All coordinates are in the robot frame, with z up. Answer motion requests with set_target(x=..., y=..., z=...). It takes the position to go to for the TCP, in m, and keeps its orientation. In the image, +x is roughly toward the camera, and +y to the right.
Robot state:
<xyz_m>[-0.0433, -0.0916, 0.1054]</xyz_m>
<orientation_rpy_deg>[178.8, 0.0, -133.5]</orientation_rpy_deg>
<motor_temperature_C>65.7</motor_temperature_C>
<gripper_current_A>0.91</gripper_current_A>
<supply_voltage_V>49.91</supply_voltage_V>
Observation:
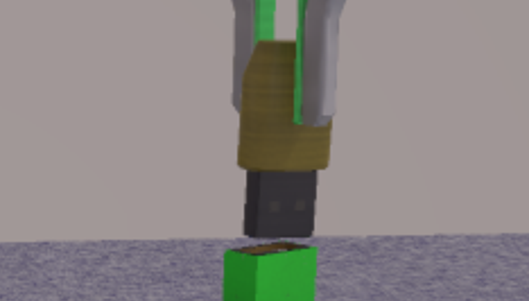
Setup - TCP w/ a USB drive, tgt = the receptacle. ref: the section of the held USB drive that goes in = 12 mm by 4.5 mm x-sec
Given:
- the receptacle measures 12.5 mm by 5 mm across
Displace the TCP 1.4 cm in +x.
set_target(x=-0.0293, y=-0.0916, z=0.1054)
